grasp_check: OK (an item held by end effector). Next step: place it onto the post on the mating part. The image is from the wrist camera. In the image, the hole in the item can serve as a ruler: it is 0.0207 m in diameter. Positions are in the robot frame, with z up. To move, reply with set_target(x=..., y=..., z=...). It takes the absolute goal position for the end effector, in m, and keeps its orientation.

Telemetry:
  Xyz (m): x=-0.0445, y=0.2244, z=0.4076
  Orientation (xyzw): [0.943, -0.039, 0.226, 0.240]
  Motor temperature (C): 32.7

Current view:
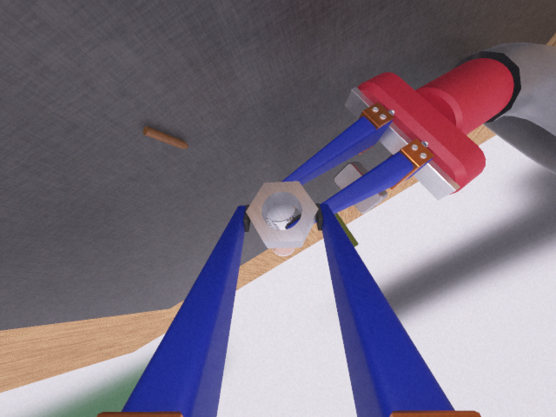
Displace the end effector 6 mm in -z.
set_target(x=-0.0445, y=0.2244, z=0.4016)
